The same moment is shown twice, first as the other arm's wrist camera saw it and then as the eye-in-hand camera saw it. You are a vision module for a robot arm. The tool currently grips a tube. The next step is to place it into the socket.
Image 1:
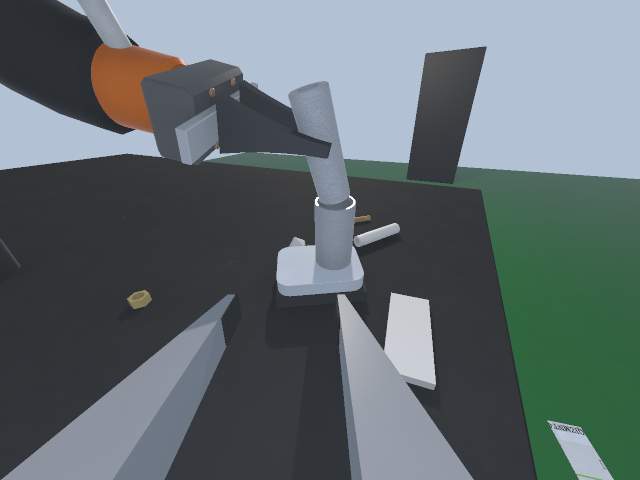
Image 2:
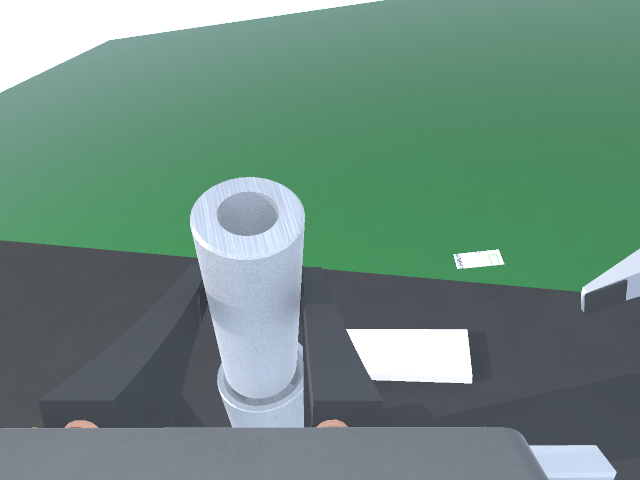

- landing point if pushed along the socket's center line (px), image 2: (262, 371)
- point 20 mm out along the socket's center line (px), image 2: (255, 335)
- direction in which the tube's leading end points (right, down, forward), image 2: [-0.07, 0.65, 0.76]
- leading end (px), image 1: (334, 195)
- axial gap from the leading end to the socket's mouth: 5 mm
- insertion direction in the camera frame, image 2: [0.08, 0.80, 0.59]
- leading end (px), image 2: (260, 362)
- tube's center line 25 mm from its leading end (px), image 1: (327, 169)
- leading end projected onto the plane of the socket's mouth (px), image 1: (334, 200)
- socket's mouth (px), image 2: (264, 369)
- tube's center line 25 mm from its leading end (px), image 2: (257, 330)
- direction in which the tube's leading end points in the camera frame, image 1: [0.25, 0.73, 0.64]
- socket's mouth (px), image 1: (335, 201)
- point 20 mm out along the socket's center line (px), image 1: (335, 179)

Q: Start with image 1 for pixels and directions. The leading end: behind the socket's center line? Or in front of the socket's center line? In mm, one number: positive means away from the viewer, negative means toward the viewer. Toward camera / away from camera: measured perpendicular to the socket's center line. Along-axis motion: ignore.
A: 1

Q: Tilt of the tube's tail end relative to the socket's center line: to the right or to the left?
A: left

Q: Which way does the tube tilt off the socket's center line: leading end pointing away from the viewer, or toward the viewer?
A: away
